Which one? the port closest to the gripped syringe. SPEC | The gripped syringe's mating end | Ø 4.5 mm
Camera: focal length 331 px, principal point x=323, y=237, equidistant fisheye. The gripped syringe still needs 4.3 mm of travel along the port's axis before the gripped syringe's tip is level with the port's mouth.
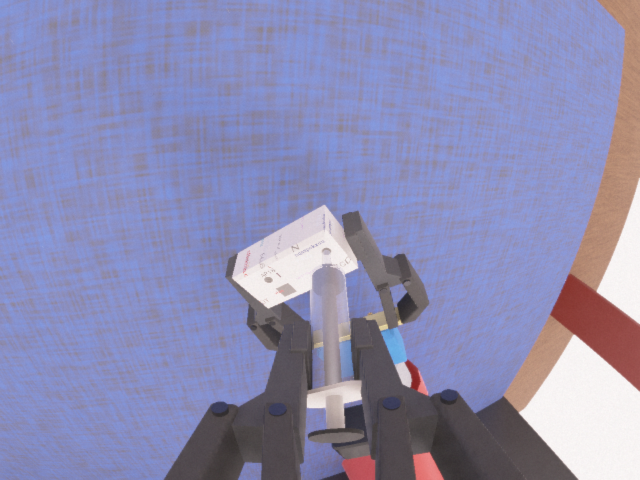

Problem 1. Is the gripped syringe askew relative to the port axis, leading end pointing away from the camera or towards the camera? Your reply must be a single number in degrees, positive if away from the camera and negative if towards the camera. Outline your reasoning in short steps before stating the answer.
If it were straight, the gripped syringe would be seen about 42° from end-on
It's seen about 47° from end-on
Its rear end leans 47 - 42 = 5° away from the camera, so its leading end points towards the camera
Final answer: -5

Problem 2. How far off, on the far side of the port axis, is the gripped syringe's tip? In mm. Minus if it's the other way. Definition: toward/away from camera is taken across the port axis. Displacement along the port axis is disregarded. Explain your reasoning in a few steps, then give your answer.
Leading end at x=326, y=252, port at x=326, y=251
Gap along the axis ≈ 4.3 mm
Pushed straight in, it lands at x=326, y=246
Its miss has a component of 4.7 px towards the camera
Scale that way ≈ 1.54 px/mm
Offset = 4.7 / 1.54 = 3.1 mm
Final answer: -3.1

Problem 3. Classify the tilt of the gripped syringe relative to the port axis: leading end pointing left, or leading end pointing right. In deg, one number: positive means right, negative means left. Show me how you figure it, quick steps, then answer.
Leading end at x=326, y=252
50 mm back along its center line: x=331, y=348
If it were straight, that would be at x=329, y=343
The difference has a component of 1.4 px right
At about 2.68 px/mm, that's 1.4 / 2.68 = 0.5 mm
Its rear end leans asin(0.5 / 50) = 1° that way, so its leading end points left
Final answer: -1
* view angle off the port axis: 42 deg
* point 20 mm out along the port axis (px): x=327, y=281
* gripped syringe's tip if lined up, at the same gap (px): x=326, y=257
